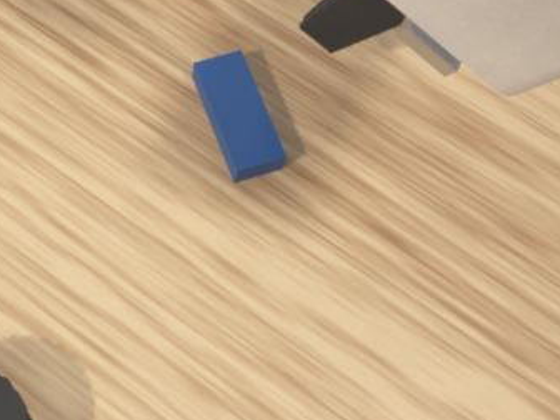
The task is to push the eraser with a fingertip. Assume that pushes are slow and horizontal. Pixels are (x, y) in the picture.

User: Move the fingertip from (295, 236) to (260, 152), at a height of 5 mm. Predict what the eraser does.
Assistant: It slides along with almost no turn.
